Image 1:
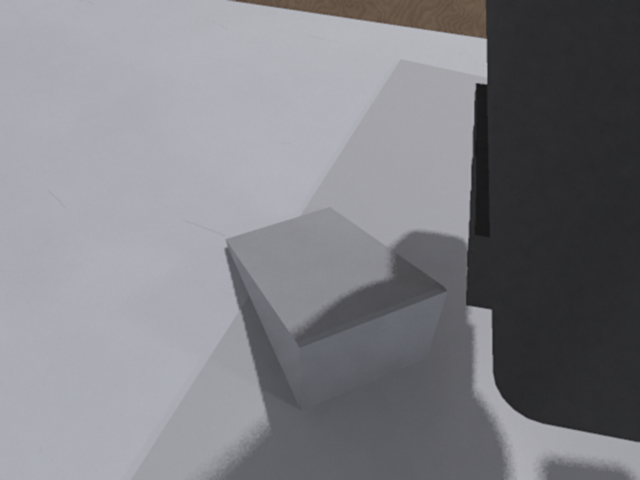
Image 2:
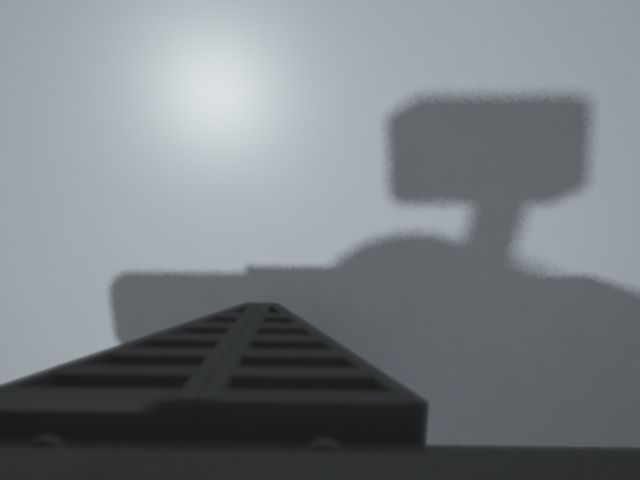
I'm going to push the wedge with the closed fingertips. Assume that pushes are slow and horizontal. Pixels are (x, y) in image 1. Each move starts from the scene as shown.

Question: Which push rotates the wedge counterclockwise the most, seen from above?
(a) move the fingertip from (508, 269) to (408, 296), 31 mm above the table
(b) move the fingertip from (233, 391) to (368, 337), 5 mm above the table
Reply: (b)

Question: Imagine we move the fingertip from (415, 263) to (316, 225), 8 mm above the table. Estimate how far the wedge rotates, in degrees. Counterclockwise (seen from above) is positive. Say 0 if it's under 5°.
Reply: 19

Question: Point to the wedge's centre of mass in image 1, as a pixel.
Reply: (331, 297)

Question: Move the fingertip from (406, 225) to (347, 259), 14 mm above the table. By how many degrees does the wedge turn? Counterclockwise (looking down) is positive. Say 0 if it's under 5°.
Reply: 12

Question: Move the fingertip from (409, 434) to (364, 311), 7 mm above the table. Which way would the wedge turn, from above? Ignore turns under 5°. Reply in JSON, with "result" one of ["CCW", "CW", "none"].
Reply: {"result": "CCW"}

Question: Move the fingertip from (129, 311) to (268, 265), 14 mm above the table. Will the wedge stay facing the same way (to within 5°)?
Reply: No

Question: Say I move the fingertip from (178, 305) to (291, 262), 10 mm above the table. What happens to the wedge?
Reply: It slides, and turns clockwise by about 25° (seen from above).

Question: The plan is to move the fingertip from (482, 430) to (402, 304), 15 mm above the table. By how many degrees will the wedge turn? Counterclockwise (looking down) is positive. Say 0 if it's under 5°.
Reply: 32
